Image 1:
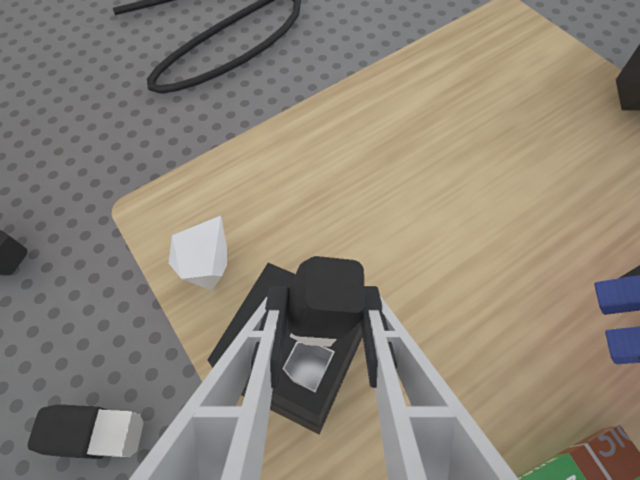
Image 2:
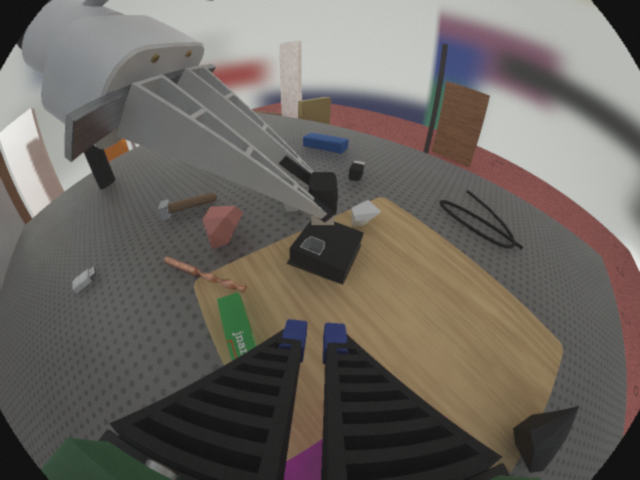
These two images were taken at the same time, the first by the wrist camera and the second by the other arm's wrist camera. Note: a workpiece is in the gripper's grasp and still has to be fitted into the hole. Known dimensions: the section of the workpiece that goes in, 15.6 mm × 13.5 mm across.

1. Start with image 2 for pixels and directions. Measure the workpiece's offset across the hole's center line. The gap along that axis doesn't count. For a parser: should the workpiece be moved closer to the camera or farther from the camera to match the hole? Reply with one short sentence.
It should be moved farther from the camera.
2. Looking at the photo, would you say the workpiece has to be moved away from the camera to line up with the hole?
Yes
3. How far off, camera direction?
2 mm too close to the camera.
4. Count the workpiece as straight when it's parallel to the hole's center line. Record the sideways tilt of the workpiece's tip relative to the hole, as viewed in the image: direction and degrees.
Right, 4°
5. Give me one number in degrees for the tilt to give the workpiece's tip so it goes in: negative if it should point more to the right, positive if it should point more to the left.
+4°
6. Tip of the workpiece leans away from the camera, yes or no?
Yes
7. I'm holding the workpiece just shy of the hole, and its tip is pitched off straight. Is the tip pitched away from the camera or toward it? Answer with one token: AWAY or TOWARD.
AWAY
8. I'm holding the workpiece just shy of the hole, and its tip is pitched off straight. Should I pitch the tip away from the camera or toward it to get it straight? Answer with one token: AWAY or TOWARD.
TOWARD
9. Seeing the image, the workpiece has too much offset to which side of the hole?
The right
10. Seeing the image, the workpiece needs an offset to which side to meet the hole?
The left
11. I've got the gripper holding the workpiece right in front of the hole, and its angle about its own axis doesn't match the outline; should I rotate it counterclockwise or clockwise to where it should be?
Rotate it 25° clockwise.
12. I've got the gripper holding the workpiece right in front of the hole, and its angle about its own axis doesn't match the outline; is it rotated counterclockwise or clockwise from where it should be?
It's rotated 25° counterclockwise from where it should be.
